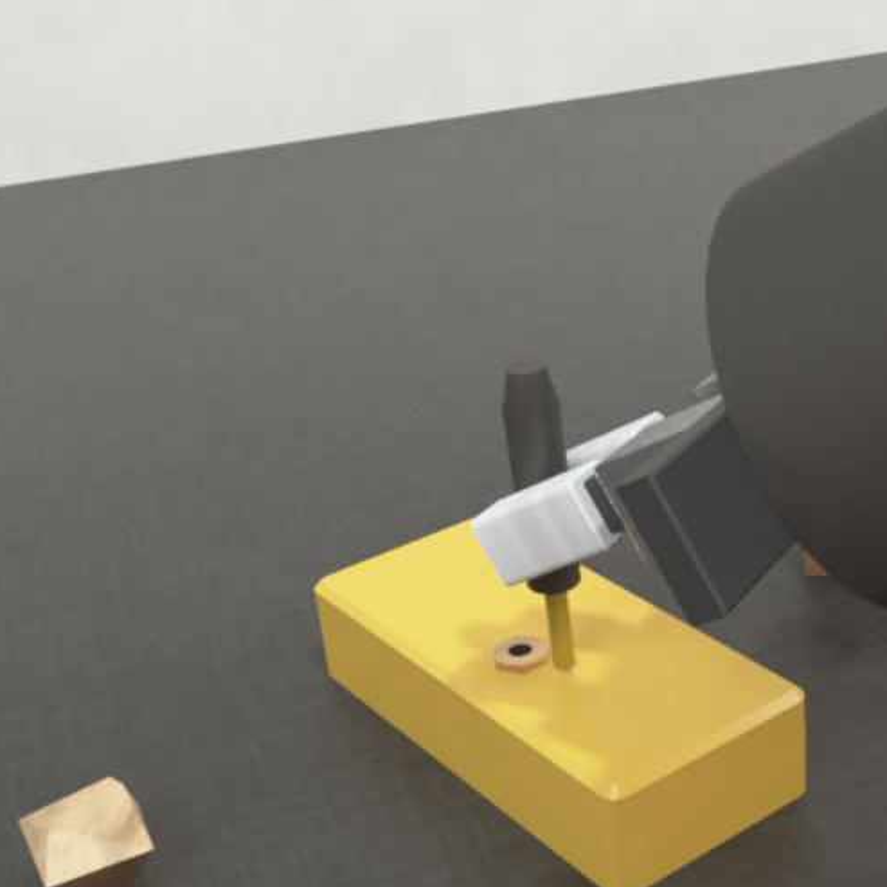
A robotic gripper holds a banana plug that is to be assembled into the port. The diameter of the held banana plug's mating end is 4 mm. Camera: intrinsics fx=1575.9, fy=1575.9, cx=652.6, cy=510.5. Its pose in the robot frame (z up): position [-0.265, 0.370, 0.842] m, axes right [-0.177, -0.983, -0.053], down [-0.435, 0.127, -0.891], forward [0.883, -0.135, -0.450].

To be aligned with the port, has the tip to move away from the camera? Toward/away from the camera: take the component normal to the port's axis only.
Yes
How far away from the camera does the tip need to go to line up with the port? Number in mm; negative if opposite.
+7.5
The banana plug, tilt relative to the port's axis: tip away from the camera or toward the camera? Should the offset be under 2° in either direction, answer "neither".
Away
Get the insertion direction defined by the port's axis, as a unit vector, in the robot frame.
[0.00, 0.00, -1.00]
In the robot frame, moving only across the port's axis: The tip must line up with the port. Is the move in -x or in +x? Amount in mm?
+x, 7.9 mm
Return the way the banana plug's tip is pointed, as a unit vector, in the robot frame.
[0.05, -0.03, -1.00]
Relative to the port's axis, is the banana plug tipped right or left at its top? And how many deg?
Left, 2°
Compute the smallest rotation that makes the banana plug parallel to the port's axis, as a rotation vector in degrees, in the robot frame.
[2, 3, 0]
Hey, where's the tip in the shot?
(565, 666)
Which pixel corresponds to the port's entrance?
(520, 650)
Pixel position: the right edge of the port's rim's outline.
(532, 648)
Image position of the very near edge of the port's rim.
(520, 656)
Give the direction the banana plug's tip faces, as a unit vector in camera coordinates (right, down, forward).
[0.08, 0.87, 0.49]
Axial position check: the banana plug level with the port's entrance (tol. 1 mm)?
Yes
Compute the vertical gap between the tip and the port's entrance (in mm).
0.2 mm
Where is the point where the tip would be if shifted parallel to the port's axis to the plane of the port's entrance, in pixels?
(565, 667)
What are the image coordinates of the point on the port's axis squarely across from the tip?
(520, 649)
